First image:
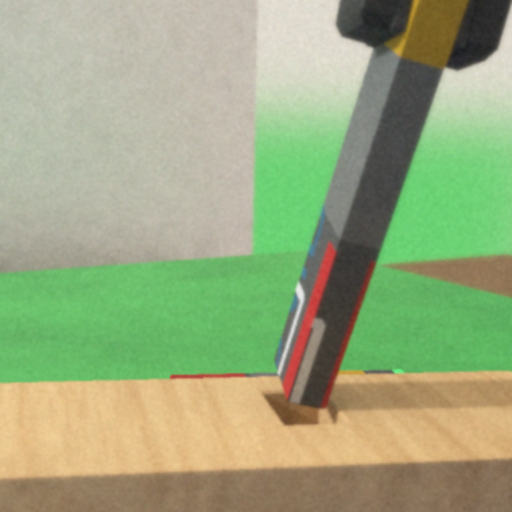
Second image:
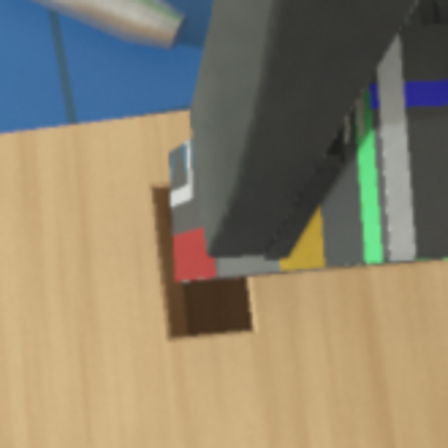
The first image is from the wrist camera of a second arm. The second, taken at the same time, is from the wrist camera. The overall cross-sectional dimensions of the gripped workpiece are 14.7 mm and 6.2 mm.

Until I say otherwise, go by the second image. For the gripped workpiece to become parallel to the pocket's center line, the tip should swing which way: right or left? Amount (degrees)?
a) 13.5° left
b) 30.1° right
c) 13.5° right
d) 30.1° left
c

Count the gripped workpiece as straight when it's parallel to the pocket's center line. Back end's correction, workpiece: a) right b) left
b

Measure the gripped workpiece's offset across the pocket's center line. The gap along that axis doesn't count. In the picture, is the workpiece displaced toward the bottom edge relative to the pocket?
No

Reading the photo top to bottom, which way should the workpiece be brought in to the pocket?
Toward the bottom

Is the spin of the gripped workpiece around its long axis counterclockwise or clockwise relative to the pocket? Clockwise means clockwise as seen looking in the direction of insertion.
Clockwise

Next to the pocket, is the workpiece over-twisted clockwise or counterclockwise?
clockwise

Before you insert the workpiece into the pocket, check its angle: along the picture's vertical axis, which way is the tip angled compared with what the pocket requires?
Up

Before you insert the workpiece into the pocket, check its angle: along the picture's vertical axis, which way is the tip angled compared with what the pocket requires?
Up

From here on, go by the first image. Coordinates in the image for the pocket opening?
(303, 406)

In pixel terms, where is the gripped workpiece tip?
(298, 385)

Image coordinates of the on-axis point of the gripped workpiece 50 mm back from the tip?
(406, 61)

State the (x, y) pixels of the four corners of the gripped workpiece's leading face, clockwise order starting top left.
(276, 363), (307, 370), (321, 409), (288, 402)

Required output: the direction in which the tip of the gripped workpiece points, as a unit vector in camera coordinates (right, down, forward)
[-0.28, 0.85, 0.45]

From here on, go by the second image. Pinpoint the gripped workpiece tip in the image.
(198, 215)

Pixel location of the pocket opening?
(203, 257)

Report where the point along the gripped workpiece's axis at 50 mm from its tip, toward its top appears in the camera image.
(309, 178)

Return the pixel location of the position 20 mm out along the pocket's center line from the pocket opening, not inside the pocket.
(190, 217)

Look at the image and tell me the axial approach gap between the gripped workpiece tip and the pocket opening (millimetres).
2 mm

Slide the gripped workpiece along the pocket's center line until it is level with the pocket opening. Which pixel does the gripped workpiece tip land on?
(199, 219)

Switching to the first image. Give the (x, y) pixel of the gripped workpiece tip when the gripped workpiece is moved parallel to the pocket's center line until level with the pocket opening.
(297, 398)
